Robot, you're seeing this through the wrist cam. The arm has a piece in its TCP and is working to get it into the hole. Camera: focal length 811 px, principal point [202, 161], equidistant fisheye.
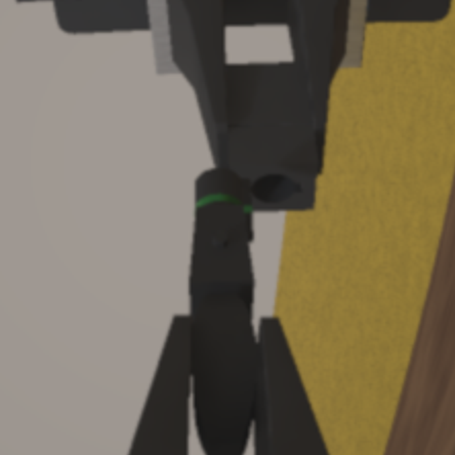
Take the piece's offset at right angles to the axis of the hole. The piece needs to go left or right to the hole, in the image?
Right
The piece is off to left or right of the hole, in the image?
Left
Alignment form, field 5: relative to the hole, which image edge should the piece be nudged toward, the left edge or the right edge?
Right edge
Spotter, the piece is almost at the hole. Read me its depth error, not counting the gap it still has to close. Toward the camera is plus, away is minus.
+16 mm
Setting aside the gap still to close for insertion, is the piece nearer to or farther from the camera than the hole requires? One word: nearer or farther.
nearer
